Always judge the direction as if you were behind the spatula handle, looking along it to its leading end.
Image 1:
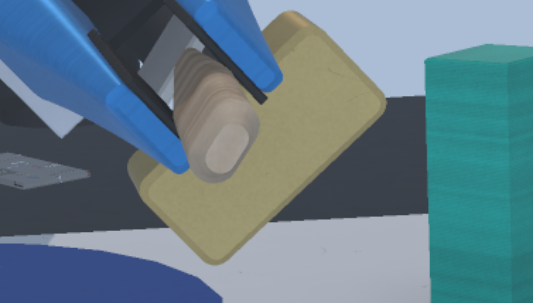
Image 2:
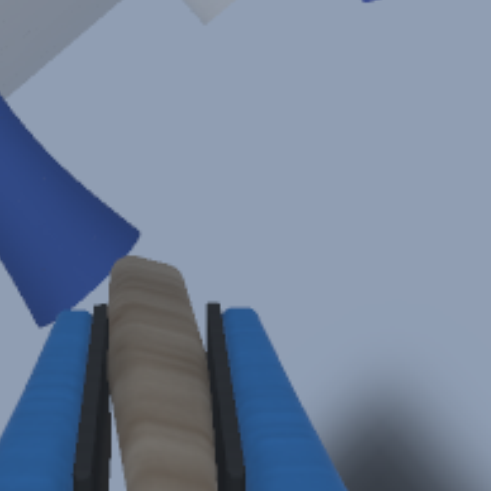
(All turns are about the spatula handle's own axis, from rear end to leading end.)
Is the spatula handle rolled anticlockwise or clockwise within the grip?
Clockwise
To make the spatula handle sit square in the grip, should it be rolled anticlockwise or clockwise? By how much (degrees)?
Anticlockwise, 15 degrees
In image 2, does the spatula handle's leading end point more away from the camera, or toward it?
Away
